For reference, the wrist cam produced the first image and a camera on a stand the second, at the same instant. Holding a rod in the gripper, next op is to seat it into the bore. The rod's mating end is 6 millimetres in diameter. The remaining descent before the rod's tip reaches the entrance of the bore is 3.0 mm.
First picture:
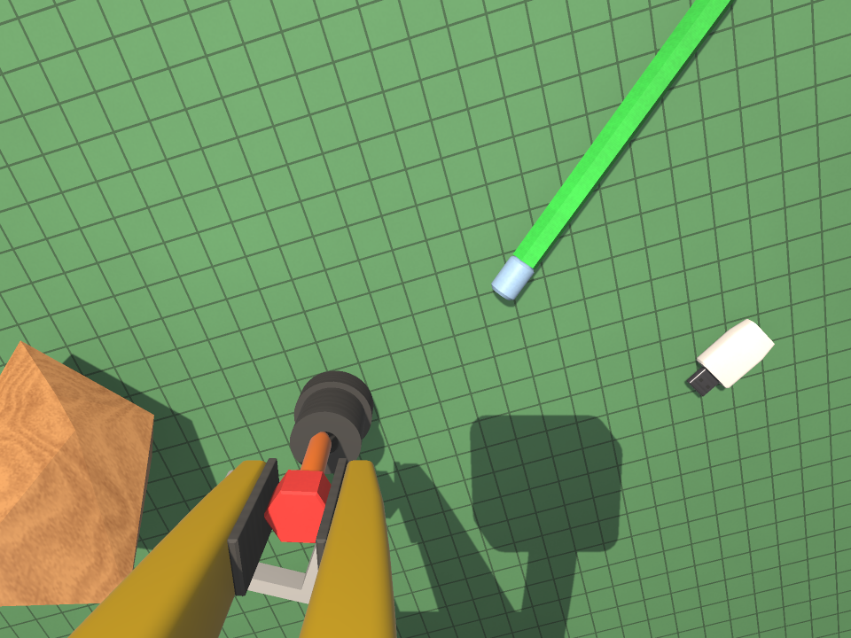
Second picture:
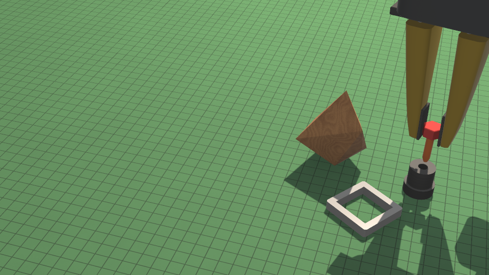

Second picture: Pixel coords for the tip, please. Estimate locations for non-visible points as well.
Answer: (425, 161)

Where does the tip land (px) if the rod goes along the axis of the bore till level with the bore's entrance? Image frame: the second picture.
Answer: (424, 164)

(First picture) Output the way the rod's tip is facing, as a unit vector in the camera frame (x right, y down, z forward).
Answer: [-0.03, -0.31, 0.95]

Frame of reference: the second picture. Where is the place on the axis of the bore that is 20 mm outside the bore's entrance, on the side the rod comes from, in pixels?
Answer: (427, 145)

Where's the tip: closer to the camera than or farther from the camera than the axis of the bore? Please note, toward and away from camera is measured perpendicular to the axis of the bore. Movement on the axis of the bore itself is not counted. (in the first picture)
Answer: Closer

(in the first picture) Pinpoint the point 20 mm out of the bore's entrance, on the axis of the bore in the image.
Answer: (313, 486)

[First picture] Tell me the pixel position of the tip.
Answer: (322, 437)

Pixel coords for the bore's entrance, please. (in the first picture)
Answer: (325, 443)

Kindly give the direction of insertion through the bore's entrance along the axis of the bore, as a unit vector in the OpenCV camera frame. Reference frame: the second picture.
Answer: [-0.03, 0.82, 0.57]

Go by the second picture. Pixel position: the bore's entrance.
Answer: (422, 166)

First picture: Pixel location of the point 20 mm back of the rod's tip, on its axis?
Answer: (309, 480)

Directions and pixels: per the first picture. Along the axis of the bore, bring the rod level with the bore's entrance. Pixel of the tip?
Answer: (324, 431)

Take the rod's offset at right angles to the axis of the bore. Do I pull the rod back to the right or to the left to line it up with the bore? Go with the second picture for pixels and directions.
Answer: left

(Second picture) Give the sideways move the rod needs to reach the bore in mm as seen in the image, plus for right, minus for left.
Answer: -0.8 mm
